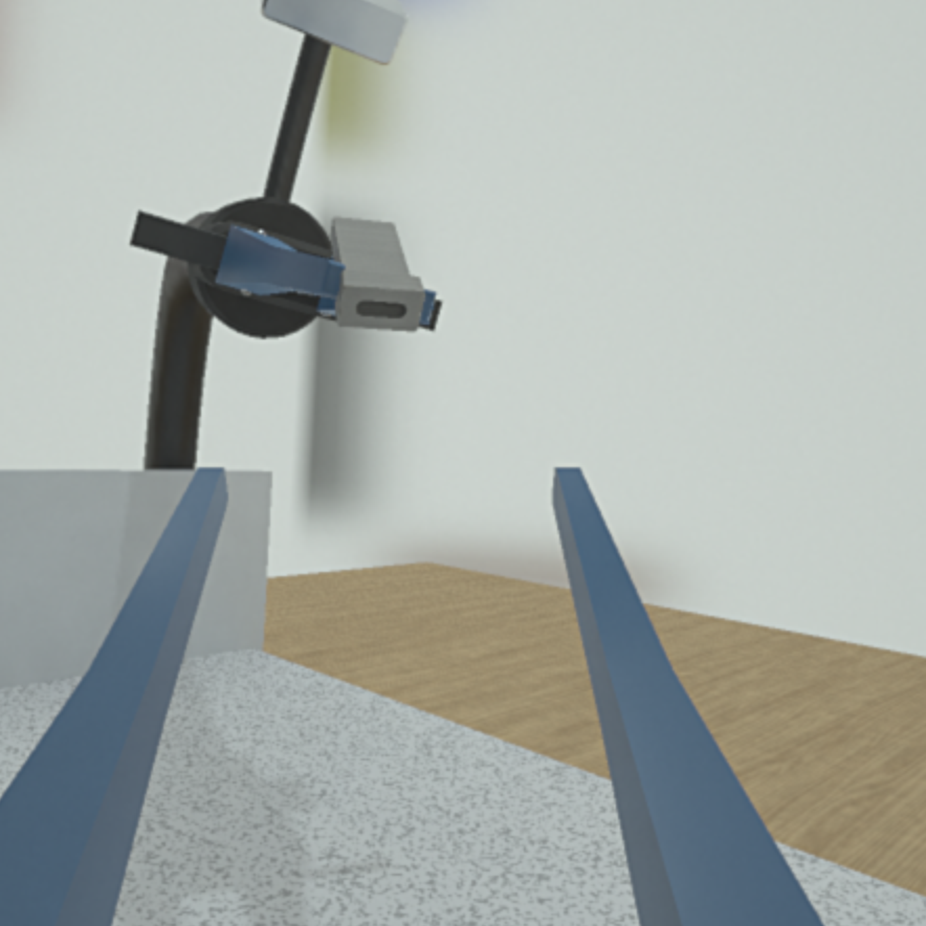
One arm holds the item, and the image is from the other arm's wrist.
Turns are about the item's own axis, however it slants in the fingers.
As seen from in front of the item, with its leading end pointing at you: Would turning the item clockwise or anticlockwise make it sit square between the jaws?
clockwise
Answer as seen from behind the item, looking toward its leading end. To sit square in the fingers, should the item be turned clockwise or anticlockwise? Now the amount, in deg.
anticlockwise, 13 deg
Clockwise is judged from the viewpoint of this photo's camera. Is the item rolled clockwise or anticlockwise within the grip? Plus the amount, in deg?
anticlockwise, 13 deg
